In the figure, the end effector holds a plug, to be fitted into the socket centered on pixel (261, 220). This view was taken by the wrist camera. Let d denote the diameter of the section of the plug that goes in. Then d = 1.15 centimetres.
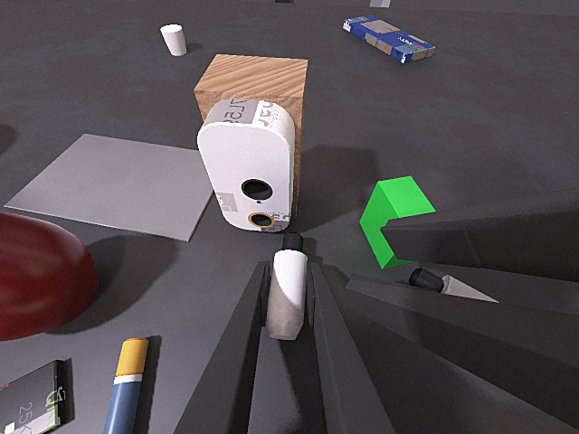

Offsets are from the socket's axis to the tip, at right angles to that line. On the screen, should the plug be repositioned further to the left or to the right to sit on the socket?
It should be repositioned further to the left.

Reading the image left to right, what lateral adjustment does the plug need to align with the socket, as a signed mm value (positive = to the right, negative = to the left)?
-19.5 mm

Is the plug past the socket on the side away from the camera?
Yes
